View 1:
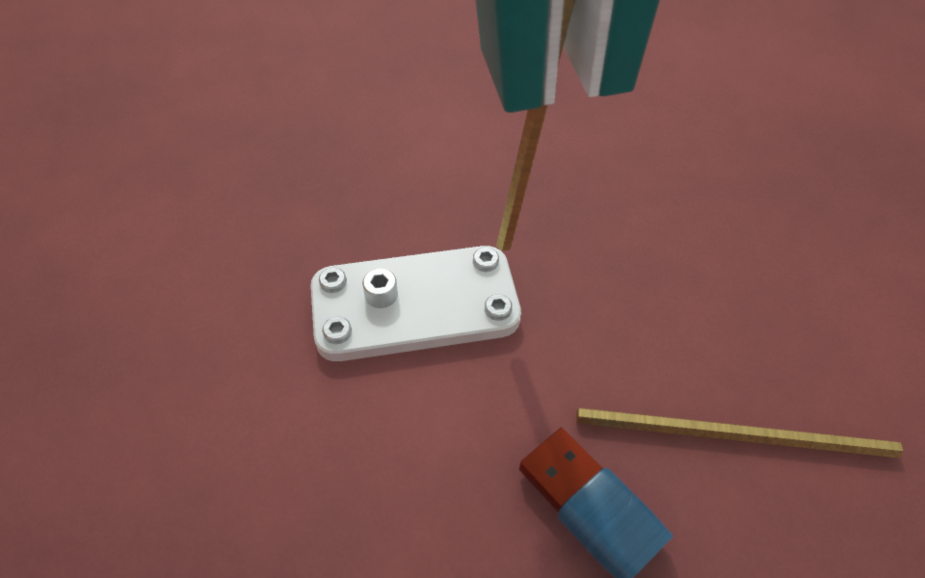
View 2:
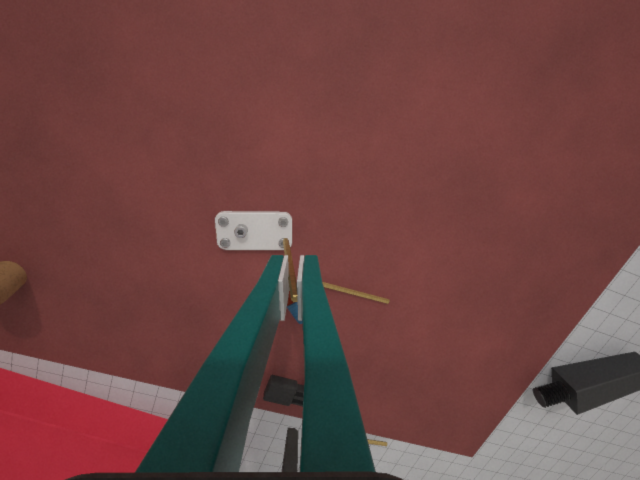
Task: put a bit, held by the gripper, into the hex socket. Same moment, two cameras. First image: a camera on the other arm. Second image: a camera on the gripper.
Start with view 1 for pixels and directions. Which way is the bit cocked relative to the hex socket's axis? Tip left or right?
Left
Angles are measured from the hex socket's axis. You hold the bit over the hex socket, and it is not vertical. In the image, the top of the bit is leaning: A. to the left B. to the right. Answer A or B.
B
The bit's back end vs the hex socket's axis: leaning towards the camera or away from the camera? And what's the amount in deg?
Away, 1.0°
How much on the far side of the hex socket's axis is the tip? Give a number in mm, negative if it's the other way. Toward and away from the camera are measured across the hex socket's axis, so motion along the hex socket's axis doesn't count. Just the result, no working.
2.7
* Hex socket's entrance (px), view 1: (379, 281)
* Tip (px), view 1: (503, 245)
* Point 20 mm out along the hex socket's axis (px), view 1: (371, 224)
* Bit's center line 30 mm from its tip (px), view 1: (529, 143)
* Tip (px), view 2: (285, 240)
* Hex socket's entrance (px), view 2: (240, 232)
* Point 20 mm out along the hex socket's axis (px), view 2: (234, 244)
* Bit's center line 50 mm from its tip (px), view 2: (292, 278)
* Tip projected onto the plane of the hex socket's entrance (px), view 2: (286, 235)
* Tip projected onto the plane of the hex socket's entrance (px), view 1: (501, 269)
